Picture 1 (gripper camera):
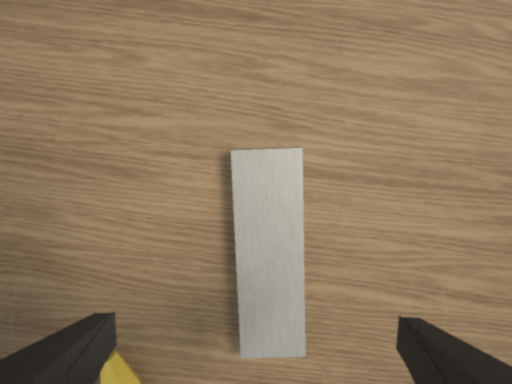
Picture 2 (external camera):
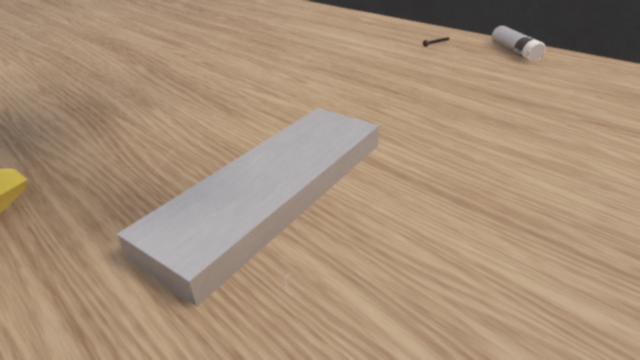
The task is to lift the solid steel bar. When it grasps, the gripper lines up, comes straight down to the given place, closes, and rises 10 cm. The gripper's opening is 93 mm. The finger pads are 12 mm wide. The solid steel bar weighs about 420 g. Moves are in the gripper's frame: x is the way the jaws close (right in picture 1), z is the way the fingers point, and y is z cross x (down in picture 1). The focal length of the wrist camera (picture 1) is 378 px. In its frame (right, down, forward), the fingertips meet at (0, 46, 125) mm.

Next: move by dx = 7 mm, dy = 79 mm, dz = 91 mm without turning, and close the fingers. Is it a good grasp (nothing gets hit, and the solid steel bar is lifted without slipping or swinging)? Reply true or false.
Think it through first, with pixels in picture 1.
Open fingertips: (190, 367) and (344, 369)
Their height above the table: 4 mm
Way in: clear.
Between the pads: nothing. They close 5 mm to the side of it.
Answer: false
